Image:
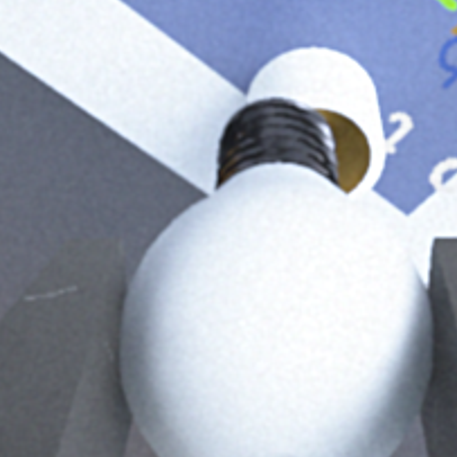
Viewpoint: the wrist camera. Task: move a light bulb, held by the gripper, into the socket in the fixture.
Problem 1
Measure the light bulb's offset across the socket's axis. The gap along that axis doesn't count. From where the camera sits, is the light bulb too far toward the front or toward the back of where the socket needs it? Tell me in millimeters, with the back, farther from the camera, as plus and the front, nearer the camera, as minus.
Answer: -4.0 mm
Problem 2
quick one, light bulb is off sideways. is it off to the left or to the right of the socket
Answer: to the left
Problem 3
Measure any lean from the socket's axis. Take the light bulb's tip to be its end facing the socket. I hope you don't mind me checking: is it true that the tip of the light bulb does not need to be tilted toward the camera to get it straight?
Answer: Yes
